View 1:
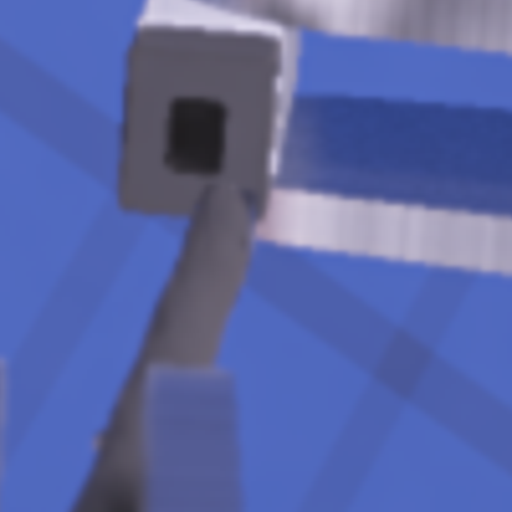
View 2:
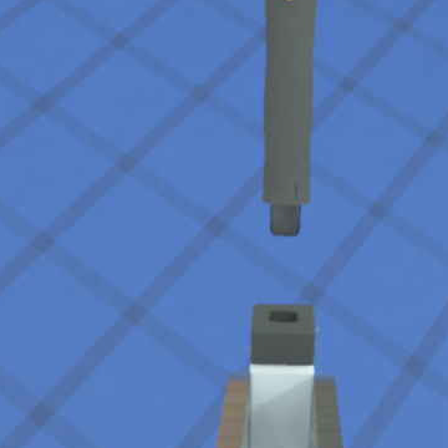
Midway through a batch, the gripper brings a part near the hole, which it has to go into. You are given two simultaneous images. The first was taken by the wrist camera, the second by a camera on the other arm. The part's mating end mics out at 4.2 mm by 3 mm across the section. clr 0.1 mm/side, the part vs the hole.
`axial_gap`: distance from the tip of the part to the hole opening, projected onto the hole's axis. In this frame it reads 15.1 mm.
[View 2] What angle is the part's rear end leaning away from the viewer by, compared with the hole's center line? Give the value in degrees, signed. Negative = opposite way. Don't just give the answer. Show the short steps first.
Tip at (285, 232)
30 mm back along its center line: (290, 23)
If it were straight, that would be at (291, 25)
The difference has a component of 1.5 px away from the viewer
At about 1.3 px/mm, that's 1.5 / 1.3 = 1.2 mm
Its rear end leans asin(1.2 / 30) = 2° that way, so its tip points toward the viewer
Answer: 2
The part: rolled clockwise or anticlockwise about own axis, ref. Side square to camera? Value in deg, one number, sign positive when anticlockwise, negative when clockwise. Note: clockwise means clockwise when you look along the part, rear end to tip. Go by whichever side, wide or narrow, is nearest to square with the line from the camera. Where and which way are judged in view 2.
-5
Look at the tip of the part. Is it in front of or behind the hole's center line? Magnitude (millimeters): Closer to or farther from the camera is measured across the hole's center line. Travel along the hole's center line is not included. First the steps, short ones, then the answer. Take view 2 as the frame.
View 2: tip at (285, 232), hole at (283, 316)
View 1: tip at (227, 222), hole at (195, 136)
Let g be the gap along the axis, d the offset away from view 2's camera, and s the offset to the right in view 2
s ≈ -0.1 mm
In view 2 it looks 11.8 mm out along the axis: 0.87 g + 0.49 d = 11.8
In view 1 it looks 2.9 mm across the axis (right is positive): -0.97 d - 0.23 s = 2.9
Solving: g = 15.2 mm, d = -3.0 mm
Answer: 3.0 mm in front
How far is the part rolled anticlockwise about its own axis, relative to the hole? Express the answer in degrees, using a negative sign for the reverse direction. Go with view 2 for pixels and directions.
-4
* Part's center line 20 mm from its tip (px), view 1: (179, 350)
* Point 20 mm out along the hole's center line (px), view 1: (162, 243)
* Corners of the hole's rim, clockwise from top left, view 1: (169, 95), (227, 100), (222, 177), (163, 172)
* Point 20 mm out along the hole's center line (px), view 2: (287, 193)
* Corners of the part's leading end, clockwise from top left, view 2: (274, 229), (298, 230), (296, 236), (272, 235)
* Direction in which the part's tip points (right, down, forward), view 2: [-0.03, 0.96, 0.27]
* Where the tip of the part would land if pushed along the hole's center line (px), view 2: (282, 326)
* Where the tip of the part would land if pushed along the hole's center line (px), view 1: (247, 143)
